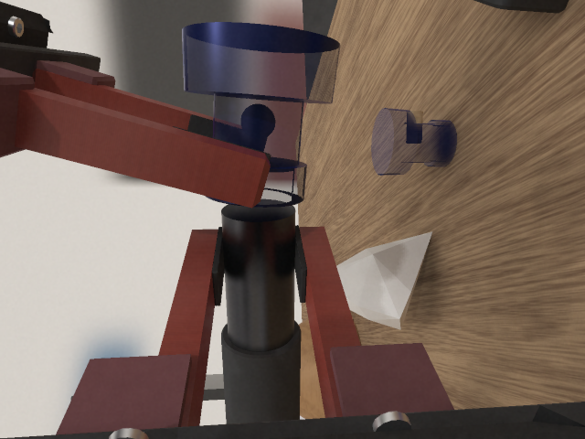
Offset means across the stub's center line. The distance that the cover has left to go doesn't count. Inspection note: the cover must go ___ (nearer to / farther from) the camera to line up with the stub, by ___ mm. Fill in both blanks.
Farther from, 1.7 mm
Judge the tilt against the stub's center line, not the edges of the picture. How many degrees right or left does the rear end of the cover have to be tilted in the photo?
4° left.
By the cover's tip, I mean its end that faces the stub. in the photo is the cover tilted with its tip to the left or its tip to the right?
left
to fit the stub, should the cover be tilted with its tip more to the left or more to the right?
right
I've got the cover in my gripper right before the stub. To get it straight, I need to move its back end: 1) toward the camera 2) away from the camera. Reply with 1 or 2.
1
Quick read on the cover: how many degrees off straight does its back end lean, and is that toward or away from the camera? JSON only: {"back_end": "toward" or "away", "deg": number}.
{"back_end": "away", "deg": 5}
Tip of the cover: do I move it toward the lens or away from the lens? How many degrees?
Away from the lens, 5°
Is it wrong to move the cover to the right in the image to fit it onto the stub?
No
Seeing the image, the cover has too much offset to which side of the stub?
The left
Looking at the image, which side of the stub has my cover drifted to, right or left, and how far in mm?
Left, 1.1 mm
